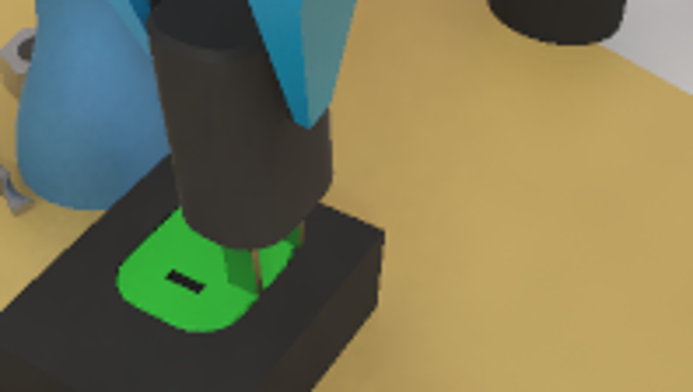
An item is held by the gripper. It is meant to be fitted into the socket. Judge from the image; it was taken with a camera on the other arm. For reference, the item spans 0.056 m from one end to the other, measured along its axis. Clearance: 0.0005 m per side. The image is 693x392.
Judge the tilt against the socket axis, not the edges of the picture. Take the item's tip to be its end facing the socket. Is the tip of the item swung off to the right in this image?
Yes.
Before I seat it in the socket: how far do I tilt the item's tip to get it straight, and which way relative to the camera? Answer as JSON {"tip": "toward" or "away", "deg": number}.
{"tip": "toward", "deg": 4}
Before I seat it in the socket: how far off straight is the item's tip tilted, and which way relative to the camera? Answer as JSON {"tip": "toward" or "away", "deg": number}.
{"tip": "away", "deg": 4}
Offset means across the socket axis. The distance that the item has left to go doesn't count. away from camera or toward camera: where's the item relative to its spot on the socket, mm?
toward camera, 6.1 mm
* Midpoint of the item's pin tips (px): (267, 263)
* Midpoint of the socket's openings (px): (206, 260)
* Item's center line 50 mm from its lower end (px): (238, 32)
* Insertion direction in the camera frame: [-0.02, 0.70, 0.71]
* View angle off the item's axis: 41°
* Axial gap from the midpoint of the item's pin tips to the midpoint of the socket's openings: 5.0 mm
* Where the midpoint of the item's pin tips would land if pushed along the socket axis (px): (267, 283)
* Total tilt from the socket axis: 6°
